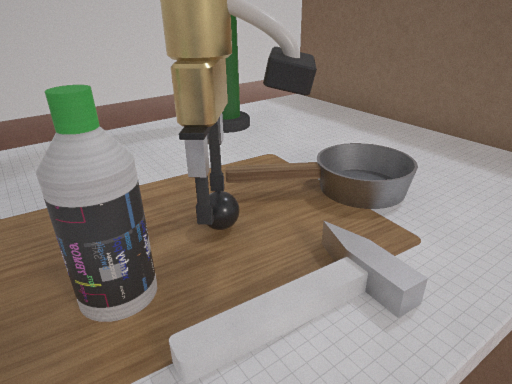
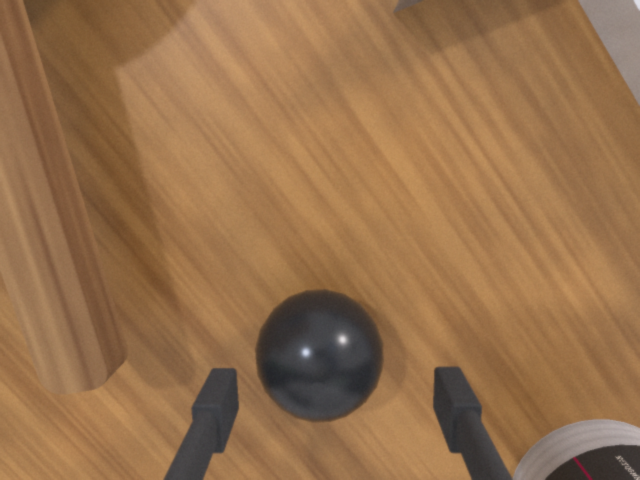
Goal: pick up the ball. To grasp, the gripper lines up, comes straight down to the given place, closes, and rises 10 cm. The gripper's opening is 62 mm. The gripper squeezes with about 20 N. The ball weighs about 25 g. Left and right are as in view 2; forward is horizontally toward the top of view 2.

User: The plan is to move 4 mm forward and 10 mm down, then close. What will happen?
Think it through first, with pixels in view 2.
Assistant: Open fingertips: (244, 364) and (428, 362)
Their height above the table: 21 mm
Way in: clear.
The fingers overlap it by 21 mm from their tips.
Width at the pads: 42 mm
Once gripped, the pads press on it about 5° from head-on.
Weight: about 25 g
Center of mass: (319, 353), 4 mm horizontally from the middle of where it's gripped
The pads can hold that.
Answer: It's held firmly, and lifts cleanly.
